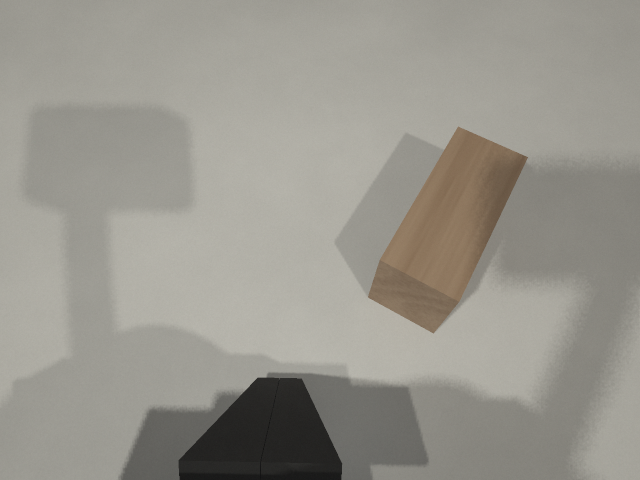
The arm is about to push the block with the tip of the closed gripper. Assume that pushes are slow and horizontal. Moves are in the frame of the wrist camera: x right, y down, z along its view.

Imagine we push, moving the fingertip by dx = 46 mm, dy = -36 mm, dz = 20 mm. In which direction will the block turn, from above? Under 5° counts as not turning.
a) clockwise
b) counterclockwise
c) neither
c

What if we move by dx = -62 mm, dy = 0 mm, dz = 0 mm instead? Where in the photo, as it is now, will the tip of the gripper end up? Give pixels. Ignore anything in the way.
(99, 382)

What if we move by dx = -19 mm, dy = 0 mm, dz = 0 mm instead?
(224, 382)
